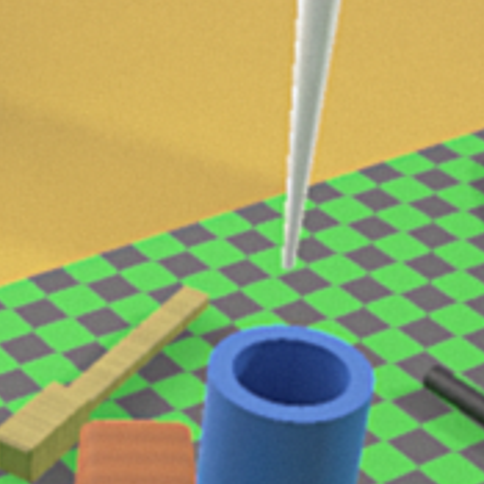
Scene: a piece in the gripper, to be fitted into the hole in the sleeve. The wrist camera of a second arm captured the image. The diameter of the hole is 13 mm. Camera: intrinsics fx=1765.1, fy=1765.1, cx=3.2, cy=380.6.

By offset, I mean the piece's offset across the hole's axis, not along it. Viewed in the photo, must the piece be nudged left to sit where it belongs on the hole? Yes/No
No
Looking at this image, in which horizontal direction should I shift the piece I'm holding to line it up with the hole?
To the right.
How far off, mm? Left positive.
1.9 mm
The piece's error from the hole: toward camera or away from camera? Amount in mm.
Away from camera, 4.4 mm.
